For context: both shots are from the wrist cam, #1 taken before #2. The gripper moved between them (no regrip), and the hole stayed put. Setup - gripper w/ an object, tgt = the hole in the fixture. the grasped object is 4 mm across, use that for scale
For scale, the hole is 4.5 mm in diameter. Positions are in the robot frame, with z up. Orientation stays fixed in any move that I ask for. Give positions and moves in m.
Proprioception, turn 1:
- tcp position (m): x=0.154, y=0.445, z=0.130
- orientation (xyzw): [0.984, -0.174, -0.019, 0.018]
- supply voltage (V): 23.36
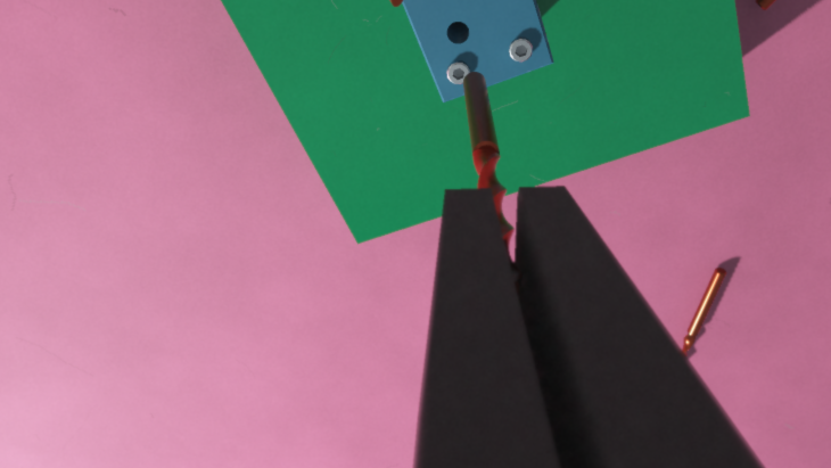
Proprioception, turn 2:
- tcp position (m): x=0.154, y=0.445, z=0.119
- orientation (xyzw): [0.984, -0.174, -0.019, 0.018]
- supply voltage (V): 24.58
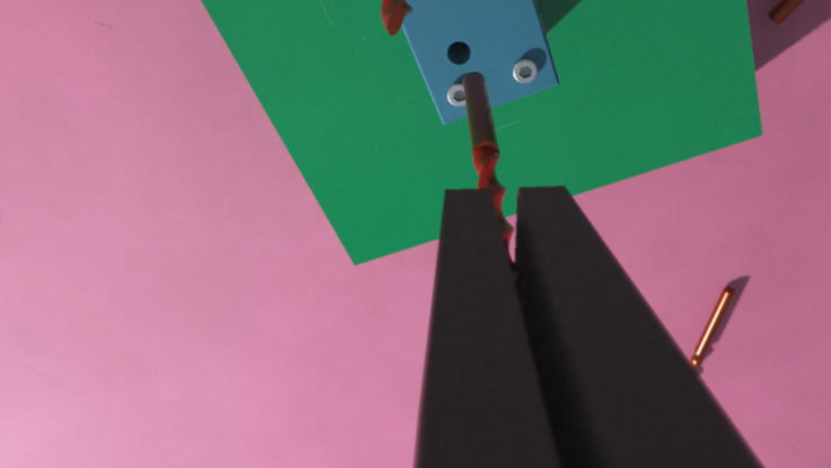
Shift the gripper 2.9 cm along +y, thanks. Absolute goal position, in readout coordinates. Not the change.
x=0.154, y=0.474, z=0.119
